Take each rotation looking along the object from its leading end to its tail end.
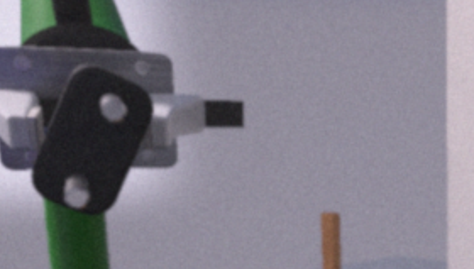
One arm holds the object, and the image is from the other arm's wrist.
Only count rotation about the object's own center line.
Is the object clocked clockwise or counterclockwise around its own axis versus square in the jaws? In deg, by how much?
Clockwise, 26 deg
